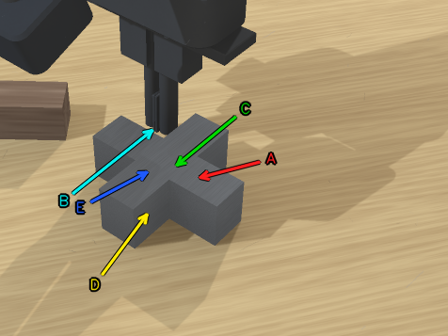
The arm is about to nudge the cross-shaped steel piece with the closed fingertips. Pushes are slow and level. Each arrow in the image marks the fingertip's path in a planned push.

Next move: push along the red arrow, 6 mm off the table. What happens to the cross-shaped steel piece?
It slides, and turns counterclockwise by about 15° (seen from above).
